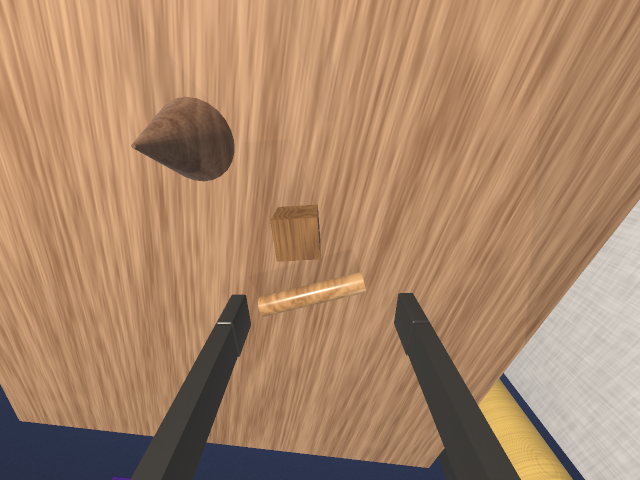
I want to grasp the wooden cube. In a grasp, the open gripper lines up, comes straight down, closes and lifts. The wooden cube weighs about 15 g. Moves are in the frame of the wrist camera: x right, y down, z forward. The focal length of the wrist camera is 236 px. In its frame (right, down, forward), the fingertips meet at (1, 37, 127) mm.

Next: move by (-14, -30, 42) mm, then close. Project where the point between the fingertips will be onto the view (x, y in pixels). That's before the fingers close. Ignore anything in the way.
(302, 250)

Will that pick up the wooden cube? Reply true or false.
true

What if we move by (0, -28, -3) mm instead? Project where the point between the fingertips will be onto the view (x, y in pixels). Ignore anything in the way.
(322, 257)

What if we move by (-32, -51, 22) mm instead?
(271, 219)

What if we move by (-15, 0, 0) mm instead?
(294, 309)

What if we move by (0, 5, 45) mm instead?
(321, 298)

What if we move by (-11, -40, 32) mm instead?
(305, 235)

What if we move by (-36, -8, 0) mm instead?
(254, 295)

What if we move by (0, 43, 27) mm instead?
(321, 363)

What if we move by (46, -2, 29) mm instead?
(392, 294)
